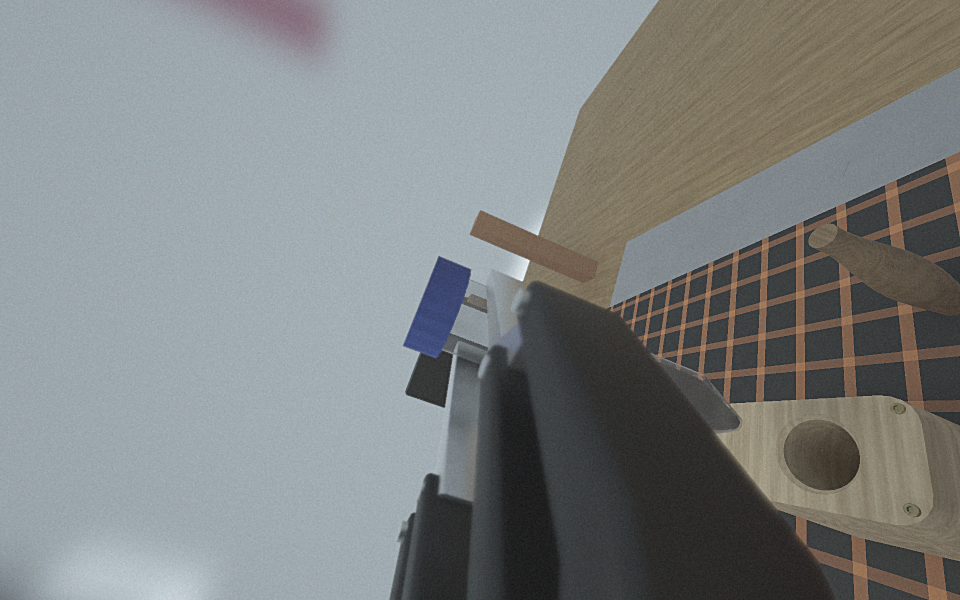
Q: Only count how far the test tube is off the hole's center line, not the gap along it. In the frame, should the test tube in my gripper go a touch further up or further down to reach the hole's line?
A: up

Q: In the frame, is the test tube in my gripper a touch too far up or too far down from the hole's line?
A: down
